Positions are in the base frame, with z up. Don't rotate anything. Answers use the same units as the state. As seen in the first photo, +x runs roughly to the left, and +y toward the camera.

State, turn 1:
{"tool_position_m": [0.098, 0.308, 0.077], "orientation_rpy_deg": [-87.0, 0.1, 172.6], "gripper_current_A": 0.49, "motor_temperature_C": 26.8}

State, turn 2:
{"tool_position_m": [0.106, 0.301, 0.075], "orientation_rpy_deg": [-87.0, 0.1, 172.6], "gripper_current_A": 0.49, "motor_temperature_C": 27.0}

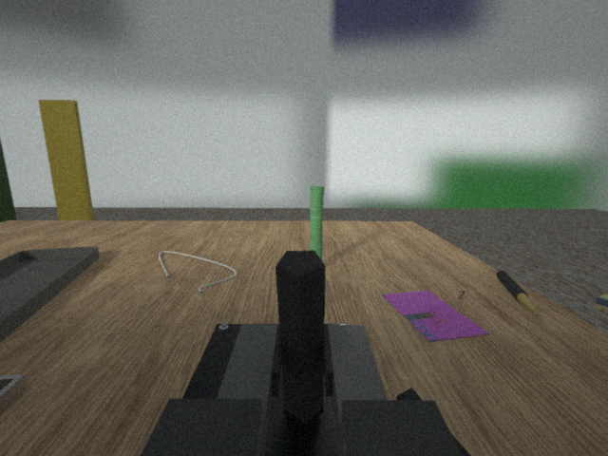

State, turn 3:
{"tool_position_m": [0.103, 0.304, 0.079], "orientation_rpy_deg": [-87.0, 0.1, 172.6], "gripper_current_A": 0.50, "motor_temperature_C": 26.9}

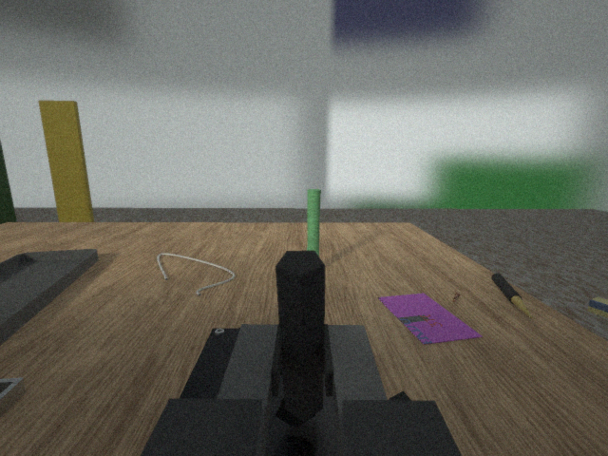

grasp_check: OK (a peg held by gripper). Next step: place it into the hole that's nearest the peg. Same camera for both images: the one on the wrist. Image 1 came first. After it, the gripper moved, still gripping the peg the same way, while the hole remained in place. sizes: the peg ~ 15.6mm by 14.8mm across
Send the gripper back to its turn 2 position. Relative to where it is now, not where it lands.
[0.003, -0.003, -0.004]
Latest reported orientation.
[-87.0, 0.1, 172.6]
